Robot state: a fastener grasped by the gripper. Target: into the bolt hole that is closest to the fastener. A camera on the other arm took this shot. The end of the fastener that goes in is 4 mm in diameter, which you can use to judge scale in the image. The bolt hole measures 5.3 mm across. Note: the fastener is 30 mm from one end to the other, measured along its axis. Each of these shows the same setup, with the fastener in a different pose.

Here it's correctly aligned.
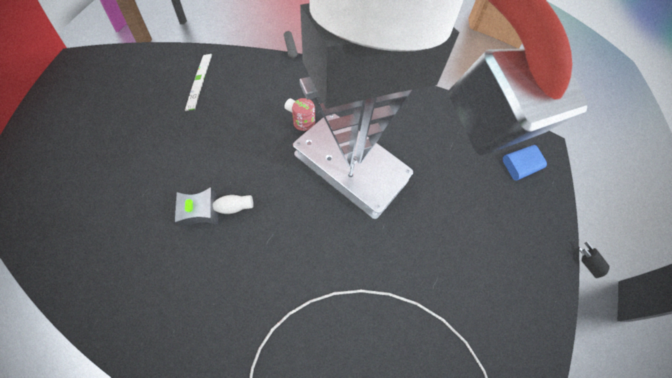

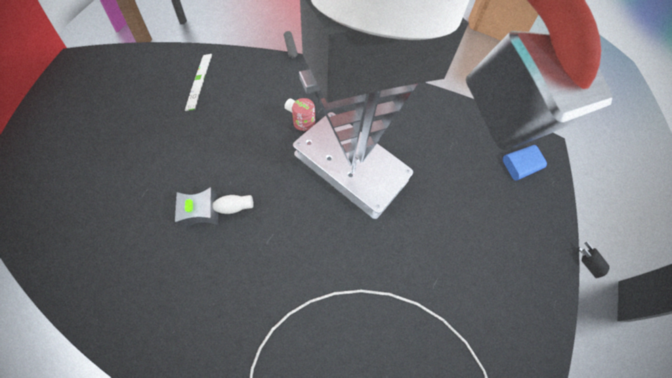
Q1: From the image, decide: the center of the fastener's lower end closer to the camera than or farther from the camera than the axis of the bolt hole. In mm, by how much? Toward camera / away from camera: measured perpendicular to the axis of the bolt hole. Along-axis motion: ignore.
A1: closer, 3.1 mm
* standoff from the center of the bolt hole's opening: 11.4 mm

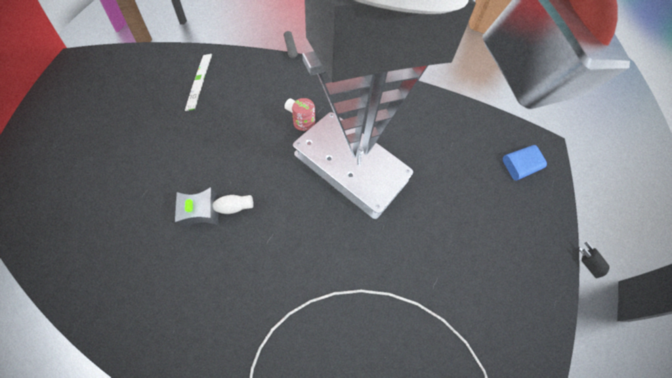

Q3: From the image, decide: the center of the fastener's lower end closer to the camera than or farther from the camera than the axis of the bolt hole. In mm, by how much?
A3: farther, 1.5 mm
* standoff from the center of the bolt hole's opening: 22.3 mm

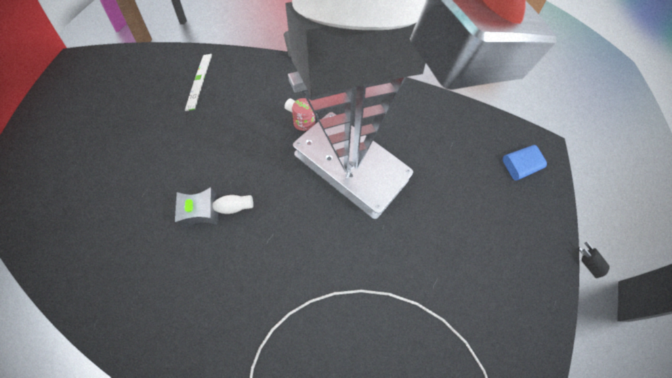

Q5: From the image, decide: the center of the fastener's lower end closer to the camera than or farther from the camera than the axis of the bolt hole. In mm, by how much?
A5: closer, 3.6 mm
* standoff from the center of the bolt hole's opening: 0.8 mm

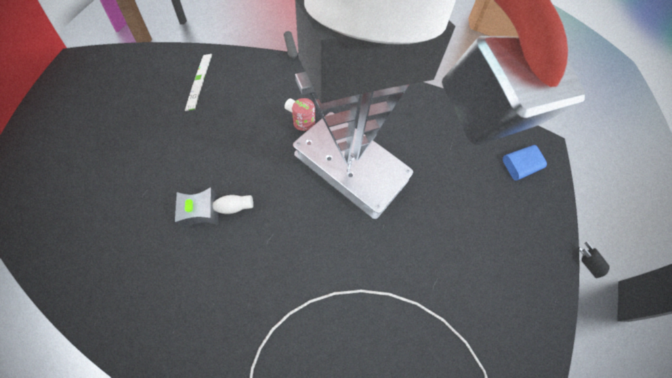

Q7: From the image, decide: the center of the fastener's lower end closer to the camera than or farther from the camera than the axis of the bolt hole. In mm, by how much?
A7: farther, 1.1 mm
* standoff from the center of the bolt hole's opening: 4.3 mm

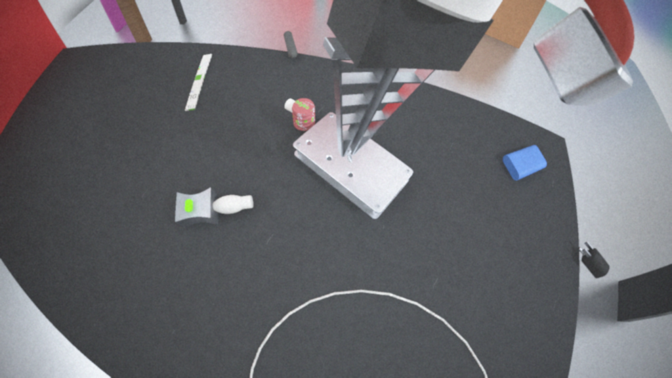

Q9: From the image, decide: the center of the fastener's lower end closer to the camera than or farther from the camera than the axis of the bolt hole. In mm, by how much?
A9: farther, 2.4 mm
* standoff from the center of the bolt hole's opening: 23.7 mm
